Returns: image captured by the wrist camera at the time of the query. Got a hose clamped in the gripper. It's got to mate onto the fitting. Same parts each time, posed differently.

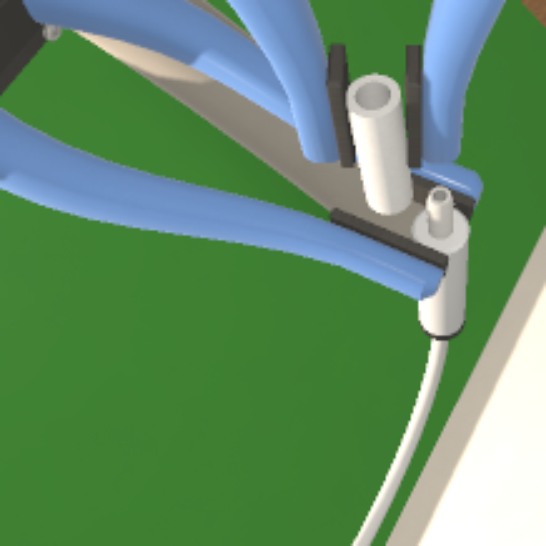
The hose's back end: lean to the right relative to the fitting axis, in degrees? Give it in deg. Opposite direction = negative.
-1.5

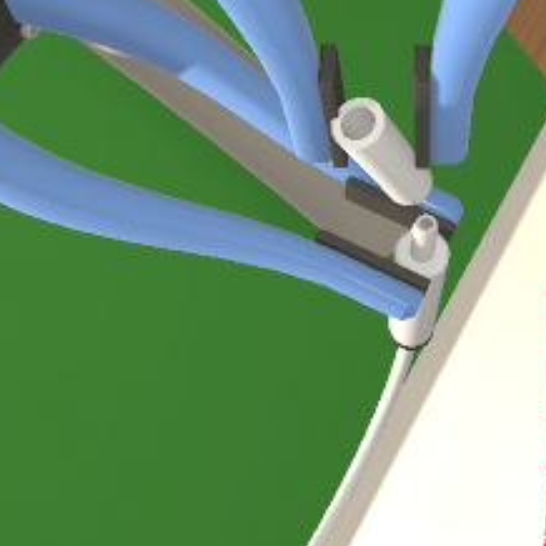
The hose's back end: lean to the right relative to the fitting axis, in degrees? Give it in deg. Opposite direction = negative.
-17.4
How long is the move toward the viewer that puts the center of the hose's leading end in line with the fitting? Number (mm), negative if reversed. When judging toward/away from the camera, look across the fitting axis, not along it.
3.3

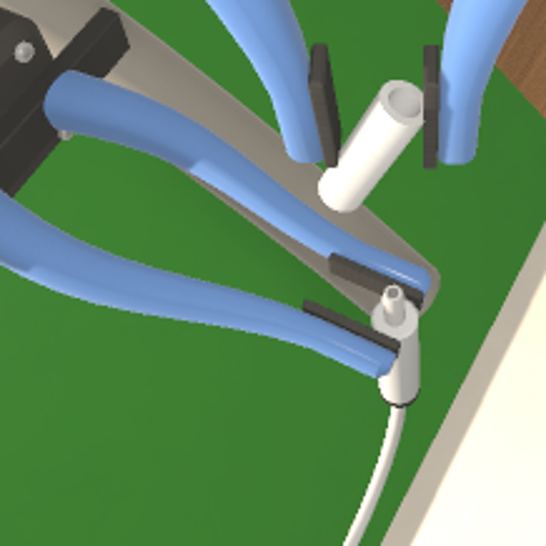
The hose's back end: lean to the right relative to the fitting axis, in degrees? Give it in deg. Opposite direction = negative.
24.8
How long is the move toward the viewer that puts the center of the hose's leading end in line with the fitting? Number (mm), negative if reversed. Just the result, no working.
1.9

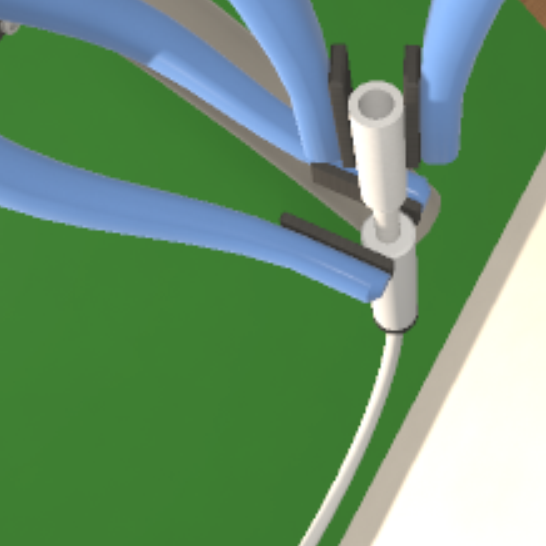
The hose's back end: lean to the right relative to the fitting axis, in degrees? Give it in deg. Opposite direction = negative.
0.0
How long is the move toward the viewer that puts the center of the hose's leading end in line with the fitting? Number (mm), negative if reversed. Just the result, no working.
0.0
